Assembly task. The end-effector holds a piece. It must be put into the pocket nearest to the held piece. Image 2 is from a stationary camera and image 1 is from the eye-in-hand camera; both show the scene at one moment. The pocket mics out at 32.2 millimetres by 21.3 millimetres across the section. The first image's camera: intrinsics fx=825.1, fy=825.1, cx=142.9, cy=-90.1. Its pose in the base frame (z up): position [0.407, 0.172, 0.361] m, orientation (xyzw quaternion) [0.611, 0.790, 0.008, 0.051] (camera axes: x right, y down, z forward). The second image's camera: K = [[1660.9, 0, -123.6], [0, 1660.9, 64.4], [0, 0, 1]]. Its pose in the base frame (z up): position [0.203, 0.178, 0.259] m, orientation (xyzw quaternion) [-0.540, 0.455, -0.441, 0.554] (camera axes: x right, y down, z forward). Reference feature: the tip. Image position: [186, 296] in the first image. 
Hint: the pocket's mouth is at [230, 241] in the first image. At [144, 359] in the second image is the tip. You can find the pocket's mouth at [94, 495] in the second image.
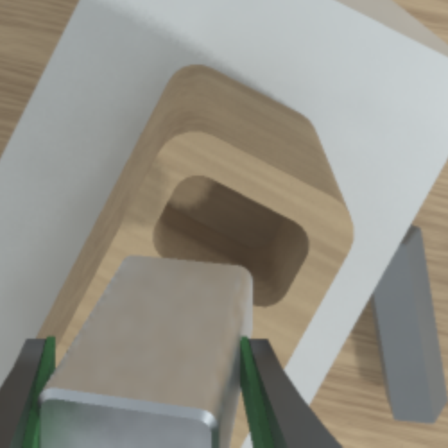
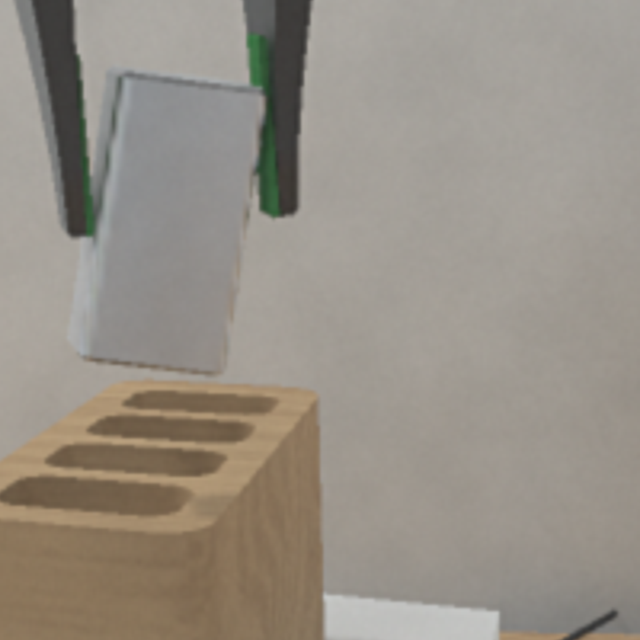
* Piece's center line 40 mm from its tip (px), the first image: [138, 417]
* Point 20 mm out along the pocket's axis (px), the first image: [234, 290]
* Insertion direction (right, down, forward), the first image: [0.07, -0.07, 0.99]
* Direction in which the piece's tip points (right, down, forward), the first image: [0.22, 0.02, 0.97]
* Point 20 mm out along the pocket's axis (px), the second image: [91, 378]
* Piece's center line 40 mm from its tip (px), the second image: [178, 129]
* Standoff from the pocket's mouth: 23 mm
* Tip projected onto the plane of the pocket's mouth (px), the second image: [148, 492]
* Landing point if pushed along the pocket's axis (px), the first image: [188, 240]

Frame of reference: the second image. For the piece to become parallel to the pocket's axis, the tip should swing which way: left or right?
Right

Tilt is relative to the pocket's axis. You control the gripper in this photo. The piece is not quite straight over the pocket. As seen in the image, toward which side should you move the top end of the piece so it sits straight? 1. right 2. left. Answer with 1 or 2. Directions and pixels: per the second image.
2

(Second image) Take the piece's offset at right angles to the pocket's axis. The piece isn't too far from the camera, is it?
Yes, it is.

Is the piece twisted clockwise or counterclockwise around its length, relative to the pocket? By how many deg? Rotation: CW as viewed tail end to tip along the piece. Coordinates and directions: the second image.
Counterclockwise, 27°

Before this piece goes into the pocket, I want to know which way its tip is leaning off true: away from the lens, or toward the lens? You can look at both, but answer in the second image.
Away from the lens

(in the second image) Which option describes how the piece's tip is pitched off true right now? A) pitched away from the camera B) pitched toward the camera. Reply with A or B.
A
